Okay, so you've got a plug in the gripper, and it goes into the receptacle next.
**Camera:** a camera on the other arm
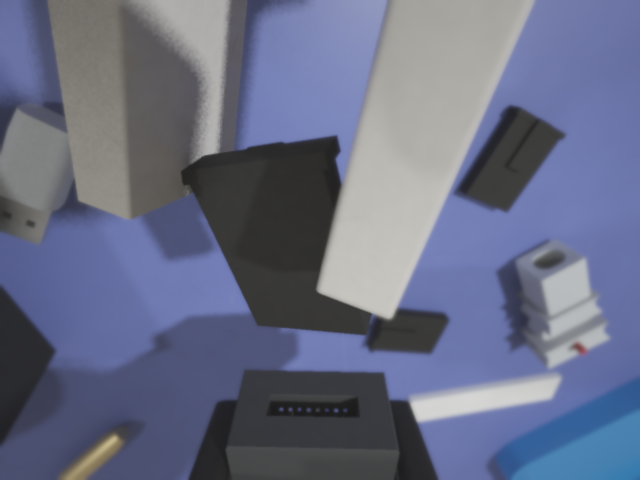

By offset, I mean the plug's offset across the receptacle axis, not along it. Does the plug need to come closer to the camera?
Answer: No.
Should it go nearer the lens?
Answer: No
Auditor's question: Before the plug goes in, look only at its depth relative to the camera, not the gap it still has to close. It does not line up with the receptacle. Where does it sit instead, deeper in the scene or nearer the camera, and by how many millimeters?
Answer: Nearer the camera, 5.2 mm
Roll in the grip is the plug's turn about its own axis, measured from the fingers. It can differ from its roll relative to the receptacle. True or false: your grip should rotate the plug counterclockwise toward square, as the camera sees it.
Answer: False
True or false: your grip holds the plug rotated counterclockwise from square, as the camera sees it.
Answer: True
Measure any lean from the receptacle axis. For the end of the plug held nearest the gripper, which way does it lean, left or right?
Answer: left
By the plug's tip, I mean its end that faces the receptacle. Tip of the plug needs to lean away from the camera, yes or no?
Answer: No
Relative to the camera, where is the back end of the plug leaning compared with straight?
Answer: Toward the camera
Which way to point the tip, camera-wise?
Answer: Toward the camera.
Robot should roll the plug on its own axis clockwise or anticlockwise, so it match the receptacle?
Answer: anticlockwise
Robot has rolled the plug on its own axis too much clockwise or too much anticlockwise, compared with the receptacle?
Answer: clockwise
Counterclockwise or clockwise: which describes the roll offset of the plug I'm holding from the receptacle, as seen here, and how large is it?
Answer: Clockwise, 19°.
